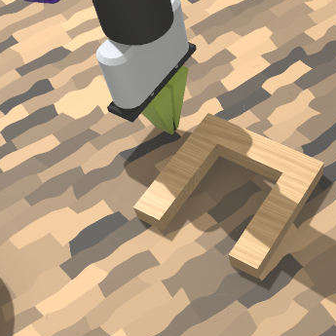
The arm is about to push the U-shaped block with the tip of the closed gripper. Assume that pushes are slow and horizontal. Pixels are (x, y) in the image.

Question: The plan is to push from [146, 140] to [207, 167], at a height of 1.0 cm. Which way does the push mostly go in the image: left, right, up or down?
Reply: right

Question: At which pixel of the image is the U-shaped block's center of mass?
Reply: [237, 181]

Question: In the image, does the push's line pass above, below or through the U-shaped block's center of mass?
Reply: Through it

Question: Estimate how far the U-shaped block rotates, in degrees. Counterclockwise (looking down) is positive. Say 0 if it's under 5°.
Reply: 0
